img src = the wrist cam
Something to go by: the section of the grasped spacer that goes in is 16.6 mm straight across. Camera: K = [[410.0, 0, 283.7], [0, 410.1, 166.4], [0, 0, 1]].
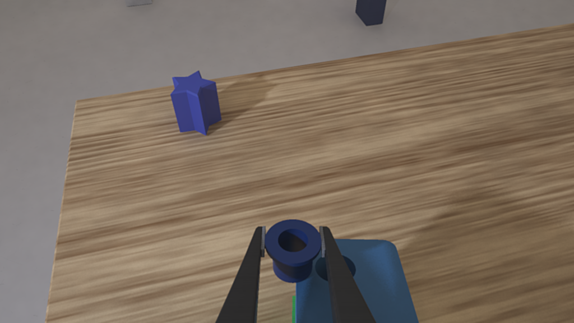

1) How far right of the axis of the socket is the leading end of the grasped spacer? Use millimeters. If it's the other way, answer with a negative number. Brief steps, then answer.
Leading end at [292, 266], socket at [335, 267]
Gap along the axis ≈ 1.4 mm
Pushed straight in, it lands at [292, 268]
Its miss has a component of 42.7 px left
Scale that way ≈ 2.38 px/mm
Offset = 42.7 / 2.38 = 17.9 mm
=> -17.9
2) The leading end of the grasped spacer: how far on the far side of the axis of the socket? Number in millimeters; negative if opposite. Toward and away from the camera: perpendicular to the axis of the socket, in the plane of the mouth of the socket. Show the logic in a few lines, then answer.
Leading end at [292, 266], socket at [335, 267]
Gap along the axis ≈ 1.4 mm
Pushed straight in, it lands at [292, 268]
Its miss has a component of 3.8 px towards the camera
Scale that way ≈ 1.72 px/mm
Offset = 3.8 / 1.72 = 2.2 mm
=> -2.2
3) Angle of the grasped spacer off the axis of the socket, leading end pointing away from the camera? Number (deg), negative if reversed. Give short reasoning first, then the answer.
Leading end at [292, 266]
10 mm back along its center line: [292, 250]
If it were straight, that would be at [292, 248]
The difference has a component of 2.5 px towards the camera
At about 1.7 px/mm, that's 2.5 / 1.7 = 1.5 mm
Its back end leans asin(1.5 / 10) = 9° that way, so its leading end points away from the camera
=> 9
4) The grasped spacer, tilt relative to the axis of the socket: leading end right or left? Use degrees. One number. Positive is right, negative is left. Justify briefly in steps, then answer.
Leading end at [292, 266]
10 mm back along its center line: [292, 250]
If it were straight, that would be at [292, 248]
The difference has a component of 0.3 px right
At about 2.47 px/mm, that's 0.3 / 2.47 = 0.1 mm
Its back end leans asin(0.1 / 10) = 1° that way, so its leading end points left
=> -1
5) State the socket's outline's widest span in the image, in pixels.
41 px
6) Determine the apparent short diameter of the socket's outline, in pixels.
29 px
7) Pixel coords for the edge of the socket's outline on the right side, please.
[355, 269]
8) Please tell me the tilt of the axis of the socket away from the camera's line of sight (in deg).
46°
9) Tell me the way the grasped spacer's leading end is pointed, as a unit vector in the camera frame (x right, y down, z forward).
[0.00, 0.77, 0.64]
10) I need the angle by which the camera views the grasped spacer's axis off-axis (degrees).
37°
